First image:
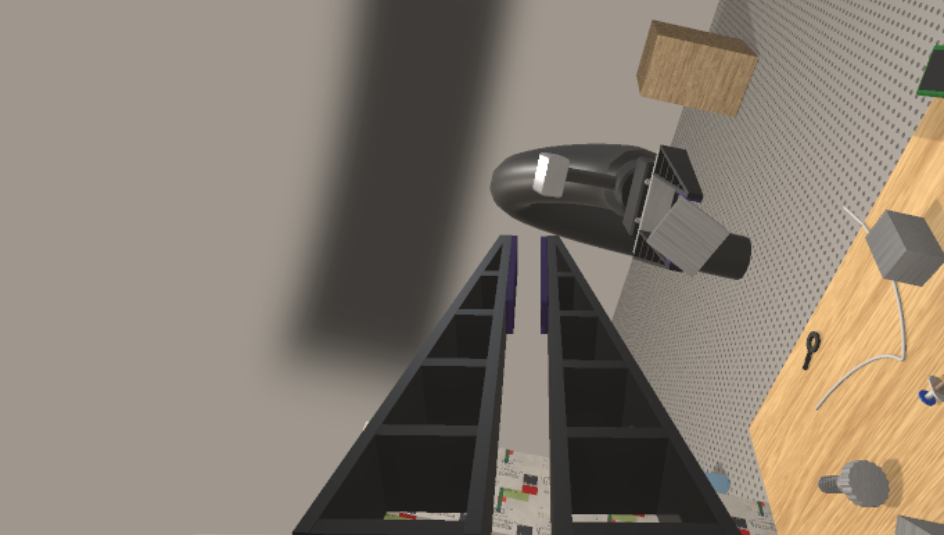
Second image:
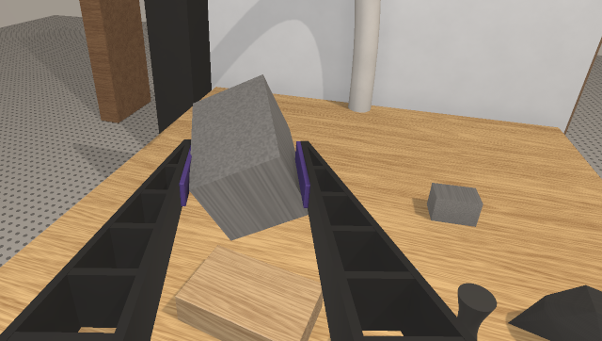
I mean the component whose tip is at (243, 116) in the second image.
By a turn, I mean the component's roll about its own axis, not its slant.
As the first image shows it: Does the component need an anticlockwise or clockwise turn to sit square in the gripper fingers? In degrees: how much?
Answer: 24.1° anticlockwise
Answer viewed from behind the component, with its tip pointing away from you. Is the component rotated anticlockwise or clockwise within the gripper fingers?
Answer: anticlockwise
